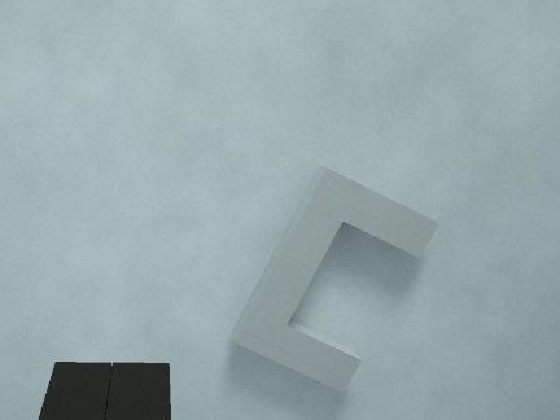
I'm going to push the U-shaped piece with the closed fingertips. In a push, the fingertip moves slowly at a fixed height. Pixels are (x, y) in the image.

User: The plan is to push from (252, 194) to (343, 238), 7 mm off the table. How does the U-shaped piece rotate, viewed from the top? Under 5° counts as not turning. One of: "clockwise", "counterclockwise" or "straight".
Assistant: clockwise
